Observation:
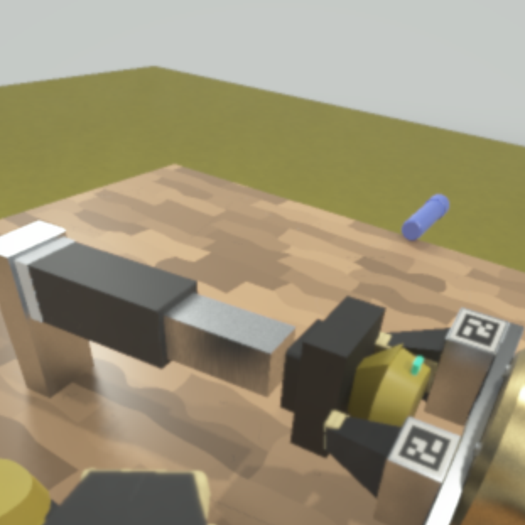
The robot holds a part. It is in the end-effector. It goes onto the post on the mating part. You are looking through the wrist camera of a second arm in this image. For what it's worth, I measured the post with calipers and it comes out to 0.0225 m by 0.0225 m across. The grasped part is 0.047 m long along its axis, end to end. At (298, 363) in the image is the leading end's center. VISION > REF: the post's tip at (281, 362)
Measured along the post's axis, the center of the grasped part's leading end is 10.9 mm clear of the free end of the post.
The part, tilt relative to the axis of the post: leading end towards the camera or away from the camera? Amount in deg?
Away, 1 deg

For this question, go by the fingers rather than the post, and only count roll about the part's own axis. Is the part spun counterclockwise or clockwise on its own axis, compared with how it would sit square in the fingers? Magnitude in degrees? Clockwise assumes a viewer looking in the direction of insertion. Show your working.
Across its leading end, its midline runs from (295, 390) to (302, 332)
Square in the fingers, that would run from (299, 385) to (298, 338)
So it's rolled about 15° clockwise
Answer: Clockwise, 15 deg

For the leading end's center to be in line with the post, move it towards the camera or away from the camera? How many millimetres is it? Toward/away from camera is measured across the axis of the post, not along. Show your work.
Leading end at (298, 363), post at (281, 362)
Gap along the axis ≈ 10.9 mm
Pushed straight on, it lands at (273, 354)
Its miss has a component of 10.5 px towards the camera
Scale that way ≈ 0.82 px/mm
Offset = 10.5 / 0.82 = 12.8 mm
Answer: Away, 12.8 mm

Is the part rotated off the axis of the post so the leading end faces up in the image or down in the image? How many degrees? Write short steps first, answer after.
Leading end at (298, 363)
30 mm back along its center line: (371, 390)
If it were straight, that would be at (372, 389)
The difference has a component of 1.5 px down in the image
At about 2.75 px/mm, that's 1.5 / 2.75 = 0.5 mm
Its back end leans asin(0.5 / 30) = 1° that way, so its leading end points up in the image
Answer: Up, 1 deg
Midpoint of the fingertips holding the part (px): (352, 388)
